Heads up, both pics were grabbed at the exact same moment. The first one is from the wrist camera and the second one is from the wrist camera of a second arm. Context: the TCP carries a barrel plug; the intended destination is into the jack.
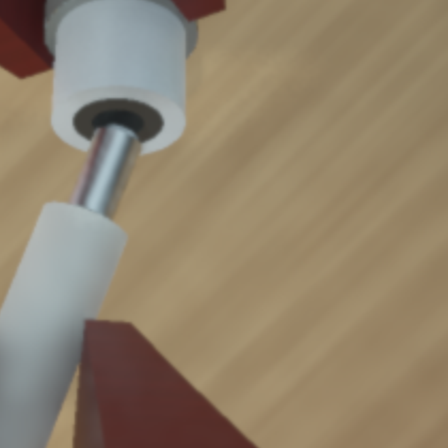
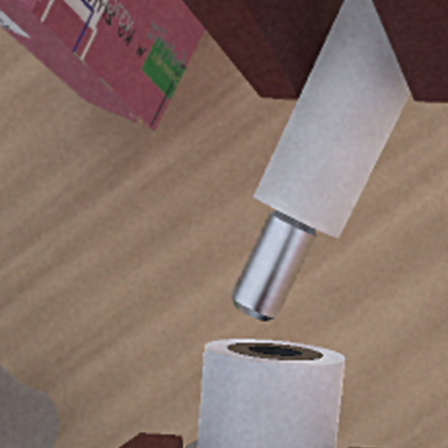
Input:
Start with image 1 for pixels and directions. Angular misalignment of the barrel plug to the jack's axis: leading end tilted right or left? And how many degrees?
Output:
right, 19°

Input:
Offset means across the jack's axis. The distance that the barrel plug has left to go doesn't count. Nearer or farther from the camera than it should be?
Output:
nearer

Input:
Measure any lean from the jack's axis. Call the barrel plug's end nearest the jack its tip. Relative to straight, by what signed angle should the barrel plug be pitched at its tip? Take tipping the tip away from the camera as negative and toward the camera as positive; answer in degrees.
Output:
-9°

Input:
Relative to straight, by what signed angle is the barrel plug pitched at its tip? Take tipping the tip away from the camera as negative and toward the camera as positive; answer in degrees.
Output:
+9°
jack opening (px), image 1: [118, 123]
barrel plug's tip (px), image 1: [121, 133]
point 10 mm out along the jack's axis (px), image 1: [115, 199]
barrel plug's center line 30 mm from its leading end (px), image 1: [19, 386]
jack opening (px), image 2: [275, 351]
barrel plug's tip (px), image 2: [250, 313]
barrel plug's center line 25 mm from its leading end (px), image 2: [358, 86]
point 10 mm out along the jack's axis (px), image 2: [283, 260]
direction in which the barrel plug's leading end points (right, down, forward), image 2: [-0.43, 0.87, 0.24]
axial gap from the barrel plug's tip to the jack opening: 4.5 mm
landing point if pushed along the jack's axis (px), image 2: [247, 355]
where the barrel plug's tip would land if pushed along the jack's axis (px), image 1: [122, 98]
